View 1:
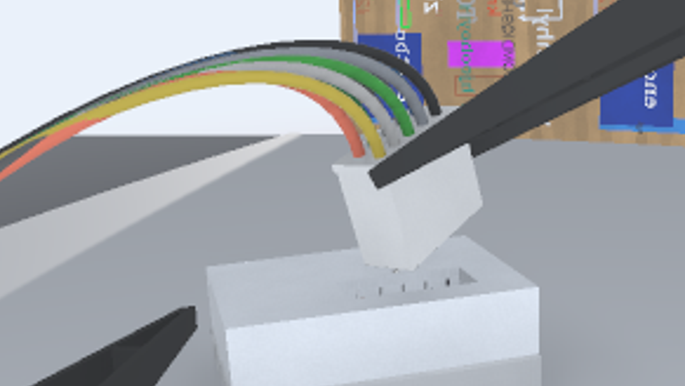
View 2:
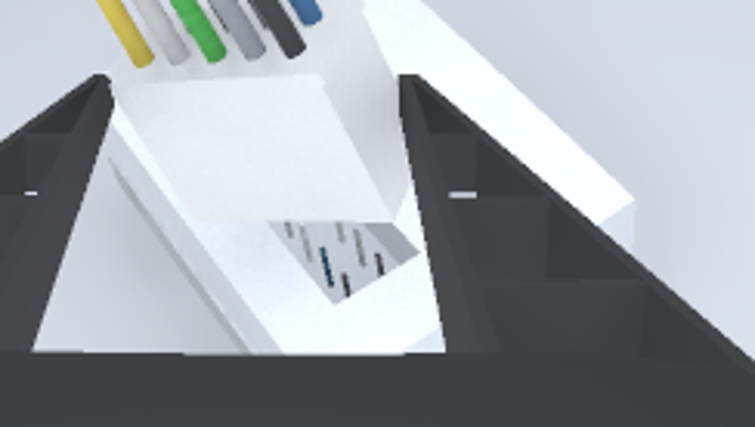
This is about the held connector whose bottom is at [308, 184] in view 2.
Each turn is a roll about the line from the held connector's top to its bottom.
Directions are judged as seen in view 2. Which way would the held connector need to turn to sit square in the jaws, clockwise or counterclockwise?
Counterclockwise

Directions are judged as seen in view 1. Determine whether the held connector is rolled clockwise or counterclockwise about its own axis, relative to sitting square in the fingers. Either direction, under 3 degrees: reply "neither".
Clockwise
